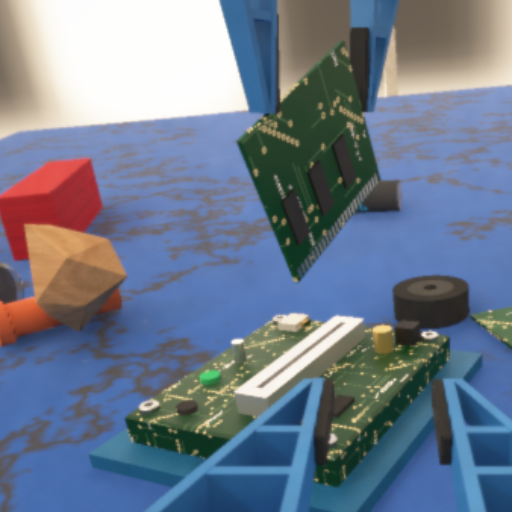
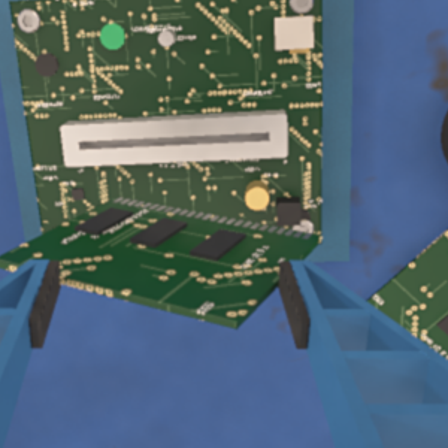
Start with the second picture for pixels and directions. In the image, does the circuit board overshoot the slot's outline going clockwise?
Yes.

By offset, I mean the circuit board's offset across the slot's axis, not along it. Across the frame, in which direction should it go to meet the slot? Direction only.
left

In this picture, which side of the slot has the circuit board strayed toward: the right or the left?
It has strayed toward the right.

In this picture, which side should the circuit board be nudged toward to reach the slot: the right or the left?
It should be nudged toward the left.

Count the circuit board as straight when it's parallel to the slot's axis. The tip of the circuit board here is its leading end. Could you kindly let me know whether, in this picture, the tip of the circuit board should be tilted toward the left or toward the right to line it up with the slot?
The tip should be tilted toward the left.

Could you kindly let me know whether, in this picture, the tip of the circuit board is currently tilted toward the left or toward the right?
The tip is tilted toward the right.

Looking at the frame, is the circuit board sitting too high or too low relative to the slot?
Too low

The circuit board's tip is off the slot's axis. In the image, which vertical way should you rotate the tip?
Down

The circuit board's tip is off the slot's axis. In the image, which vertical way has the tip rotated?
Up

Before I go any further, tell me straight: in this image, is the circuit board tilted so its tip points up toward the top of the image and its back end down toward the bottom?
Yes
